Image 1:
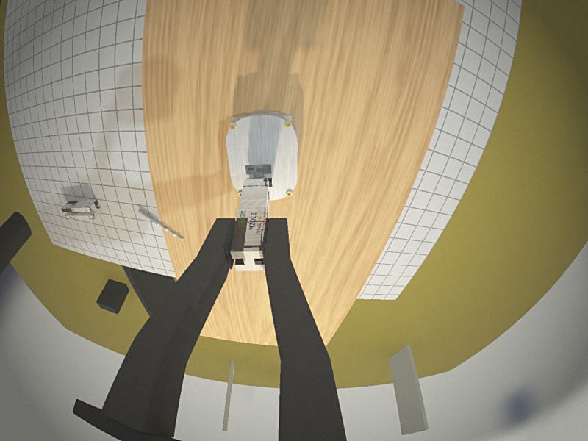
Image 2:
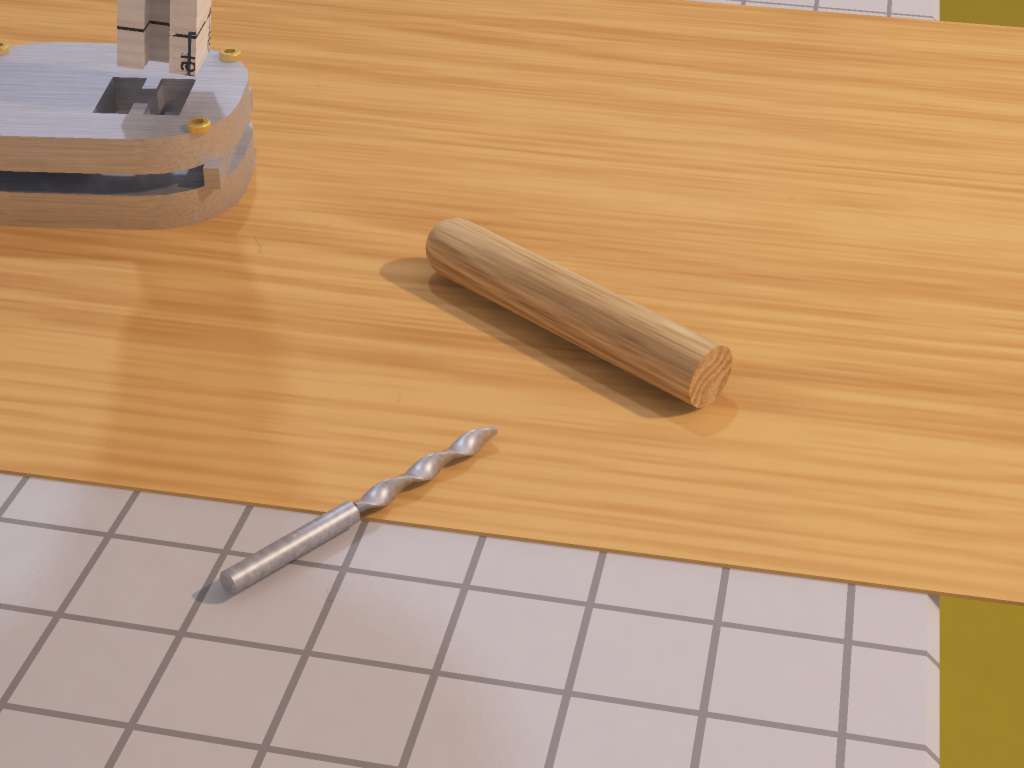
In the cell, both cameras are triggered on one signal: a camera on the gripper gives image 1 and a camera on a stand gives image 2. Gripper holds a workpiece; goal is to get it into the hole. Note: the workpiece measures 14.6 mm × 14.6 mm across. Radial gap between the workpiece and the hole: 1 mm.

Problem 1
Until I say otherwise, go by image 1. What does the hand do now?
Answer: Swing the workpiece's tail end 4.6° left and 4.9° toward the camera, pivoting on its tip. Move the workpiece 1.3 mm left and 4.4 mm toward the camera. Then push it straight in.
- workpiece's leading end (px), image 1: [257, 188]
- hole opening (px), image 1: [258, 176]
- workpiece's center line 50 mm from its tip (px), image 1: [250, 249]
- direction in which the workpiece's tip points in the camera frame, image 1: [-0.05, -0.68, 0.73]
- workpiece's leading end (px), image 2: [164, 57]
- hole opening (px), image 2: [145, 95]
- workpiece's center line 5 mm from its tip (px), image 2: [164, 32]
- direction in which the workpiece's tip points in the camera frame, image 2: [-0.12, 0.85, 0.52]
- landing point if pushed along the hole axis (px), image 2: [168, 96]
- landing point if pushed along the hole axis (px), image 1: [259, 182]
